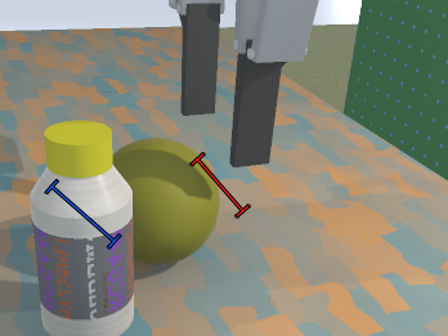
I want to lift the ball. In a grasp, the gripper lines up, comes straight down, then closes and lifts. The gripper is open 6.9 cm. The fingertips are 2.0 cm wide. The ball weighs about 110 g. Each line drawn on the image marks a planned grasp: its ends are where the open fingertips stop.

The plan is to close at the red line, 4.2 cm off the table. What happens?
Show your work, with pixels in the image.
Open fingertips: [197, 159] and [242, 211]
Way in: clear.
The fingers overlap it by 1.6 cm from their tips.
They meet a corner or a slope.
That's too steep for friction to hold.
Answer: It slips out as the fingers close.
